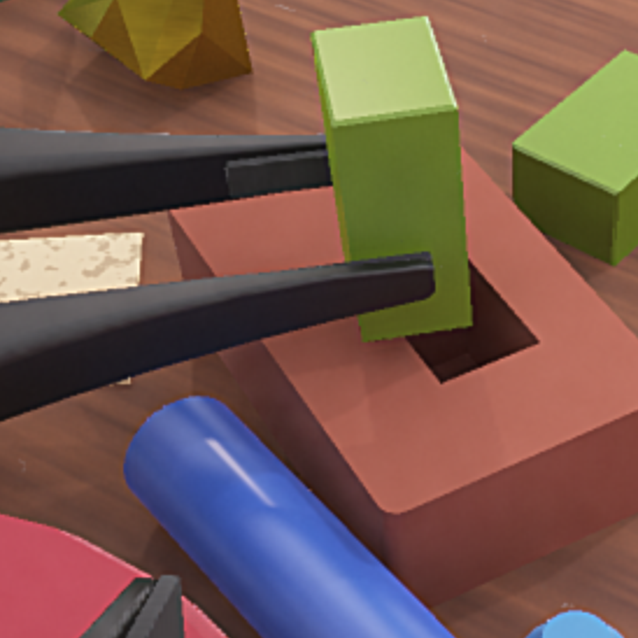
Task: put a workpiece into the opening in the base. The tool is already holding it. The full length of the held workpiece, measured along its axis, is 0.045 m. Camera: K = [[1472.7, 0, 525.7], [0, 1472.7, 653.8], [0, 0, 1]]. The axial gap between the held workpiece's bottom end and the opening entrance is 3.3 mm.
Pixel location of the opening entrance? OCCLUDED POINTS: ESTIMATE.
x=452, y=315
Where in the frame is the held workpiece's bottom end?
x=405, y=288
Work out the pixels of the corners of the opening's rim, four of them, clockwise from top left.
x=366, y=290, x=463, y=252, x=541, y=342, x=440, y=384
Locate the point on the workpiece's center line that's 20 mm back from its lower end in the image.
x=395, y=197
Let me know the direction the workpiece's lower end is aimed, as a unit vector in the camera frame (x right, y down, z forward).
[0.02, 0.61, 0.79]
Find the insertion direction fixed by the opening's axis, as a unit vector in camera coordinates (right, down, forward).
[0.00, 0.58, 0.82]
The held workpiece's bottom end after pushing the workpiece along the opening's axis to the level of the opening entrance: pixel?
x=406, y=301
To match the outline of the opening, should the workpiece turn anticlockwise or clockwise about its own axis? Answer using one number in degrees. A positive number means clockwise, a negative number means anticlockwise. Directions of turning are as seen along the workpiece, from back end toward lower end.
-19
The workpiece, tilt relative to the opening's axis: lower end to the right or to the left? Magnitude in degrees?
Right, 1°
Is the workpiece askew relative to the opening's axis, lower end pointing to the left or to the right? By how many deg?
Right, 1°
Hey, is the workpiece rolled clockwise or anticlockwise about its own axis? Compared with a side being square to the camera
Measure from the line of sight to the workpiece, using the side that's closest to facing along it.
Anticlockwise
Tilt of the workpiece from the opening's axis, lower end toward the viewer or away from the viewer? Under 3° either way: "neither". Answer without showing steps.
neither
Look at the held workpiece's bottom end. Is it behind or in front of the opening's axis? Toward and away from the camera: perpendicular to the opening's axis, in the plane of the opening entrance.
Behind
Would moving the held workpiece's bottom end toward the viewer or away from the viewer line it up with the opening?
Toward
